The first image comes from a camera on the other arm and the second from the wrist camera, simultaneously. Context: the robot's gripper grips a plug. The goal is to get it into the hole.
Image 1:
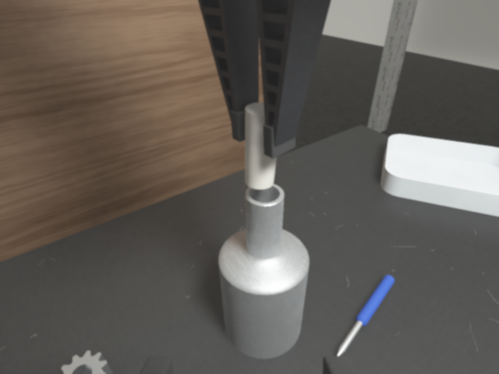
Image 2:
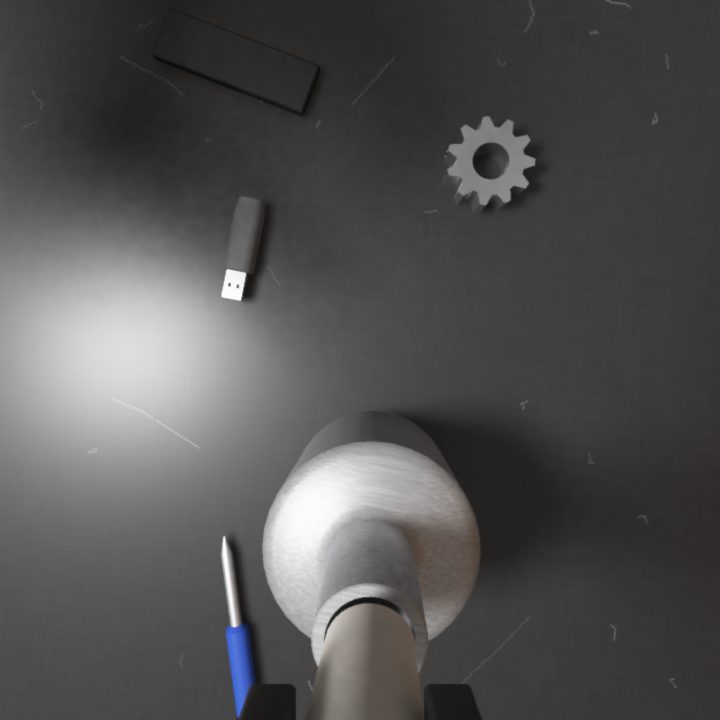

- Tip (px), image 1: (259, 181)
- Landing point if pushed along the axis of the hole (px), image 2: (370, 621)
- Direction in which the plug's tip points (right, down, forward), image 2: [0.05, -0.08, 1.00]
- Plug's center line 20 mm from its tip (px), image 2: (365, 713)

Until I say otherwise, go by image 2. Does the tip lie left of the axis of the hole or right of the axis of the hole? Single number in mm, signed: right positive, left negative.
0
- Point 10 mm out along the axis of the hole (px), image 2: (369, 666)
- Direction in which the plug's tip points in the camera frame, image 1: [-0.03, 0.82, 0.57]
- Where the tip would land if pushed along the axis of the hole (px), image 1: (259, 196)
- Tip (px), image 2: (369, 647)

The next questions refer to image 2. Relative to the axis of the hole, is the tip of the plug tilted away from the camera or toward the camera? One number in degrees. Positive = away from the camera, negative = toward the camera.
-3

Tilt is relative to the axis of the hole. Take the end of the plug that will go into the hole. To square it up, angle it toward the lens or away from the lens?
Away from the lens

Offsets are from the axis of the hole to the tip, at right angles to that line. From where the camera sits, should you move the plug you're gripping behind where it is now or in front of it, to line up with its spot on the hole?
Behind

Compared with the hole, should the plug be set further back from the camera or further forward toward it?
Further back
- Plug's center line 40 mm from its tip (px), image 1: (263, 118)

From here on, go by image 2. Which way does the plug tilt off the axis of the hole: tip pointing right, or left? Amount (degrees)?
Right, 2°

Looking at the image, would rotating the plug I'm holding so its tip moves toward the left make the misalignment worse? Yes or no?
No
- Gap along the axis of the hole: 11 mm
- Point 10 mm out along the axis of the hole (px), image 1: (264, 180)
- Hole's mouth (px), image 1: (264, 193)
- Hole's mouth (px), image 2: (369, 642)

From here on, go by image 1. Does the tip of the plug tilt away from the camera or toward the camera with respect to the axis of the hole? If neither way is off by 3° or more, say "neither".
neither

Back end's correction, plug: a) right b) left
b

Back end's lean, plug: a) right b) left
a
